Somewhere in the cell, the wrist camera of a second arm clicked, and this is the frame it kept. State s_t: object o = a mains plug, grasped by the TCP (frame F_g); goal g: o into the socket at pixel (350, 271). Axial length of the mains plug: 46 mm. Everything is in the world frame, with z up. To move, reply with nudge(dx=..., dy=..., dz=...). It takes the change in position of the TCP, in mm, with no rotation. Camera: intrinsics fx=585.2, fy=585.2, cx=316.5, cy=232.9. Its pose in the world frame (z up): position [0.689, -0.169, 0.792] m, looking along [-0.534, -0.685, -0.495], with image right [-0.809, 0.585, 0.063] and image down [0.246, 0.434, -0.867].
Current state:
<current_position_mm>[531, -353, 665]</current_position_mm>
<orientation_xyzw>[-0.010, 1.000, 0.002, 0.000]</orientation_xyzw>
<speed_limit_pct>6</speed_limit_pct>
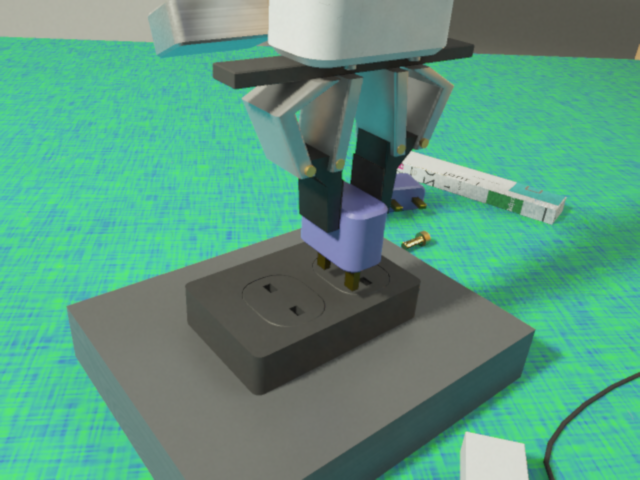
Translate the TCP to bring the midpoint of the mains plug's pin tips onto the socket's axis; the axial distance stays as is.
nudge(dx=-16, dy=-8, dz=0)
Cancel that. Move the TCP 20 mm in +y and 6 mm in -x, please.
nudge(dx=-6, dy=20, dz=0)
